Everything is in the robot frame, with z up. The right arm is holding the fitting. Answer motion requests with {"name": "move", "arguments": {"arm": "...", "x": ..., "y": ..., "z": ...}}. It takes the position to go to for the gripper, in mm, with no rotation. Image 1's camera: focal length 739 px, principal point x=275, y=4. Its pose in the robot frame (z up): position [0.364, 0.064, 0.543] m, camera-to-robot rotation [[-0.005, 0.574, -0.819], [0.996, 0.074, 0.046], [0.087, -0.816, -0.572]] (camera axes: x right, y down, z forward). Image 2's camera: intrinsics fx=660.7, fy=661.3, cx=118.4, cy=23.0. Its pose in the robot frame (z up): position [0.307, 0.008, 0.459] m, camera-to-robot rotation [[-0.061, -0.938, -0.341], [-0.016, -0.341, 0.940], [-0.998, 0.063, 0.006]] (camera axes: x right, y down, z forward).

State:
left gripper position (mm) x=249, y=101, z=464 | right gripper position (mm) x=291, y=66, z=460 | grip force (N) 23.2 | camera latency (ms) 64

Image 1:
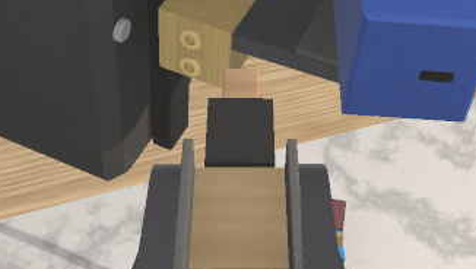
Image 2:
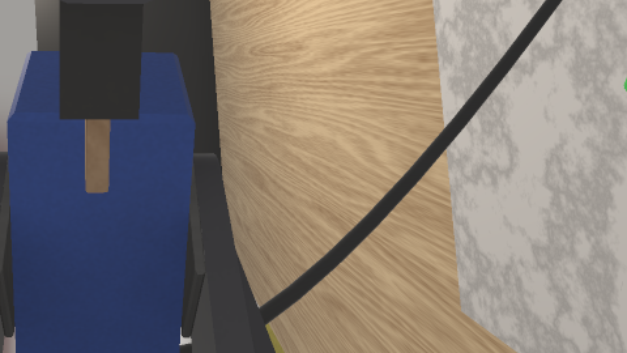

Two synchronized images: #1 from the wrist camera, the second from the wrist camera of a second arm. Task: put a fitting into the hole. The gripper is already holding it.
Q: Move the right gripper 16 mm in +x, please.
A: {"name": "move", "arguments": {"arm": "right", "x": 307, "y": 66, "z": 460}}
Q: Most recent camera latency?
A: 64 ms
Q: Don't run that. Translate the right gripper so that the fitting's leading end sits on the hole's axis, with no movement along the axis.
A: {"name": "move", "arguments": {"arm": "right", "x": 291, "y": 100, "z": 459}}
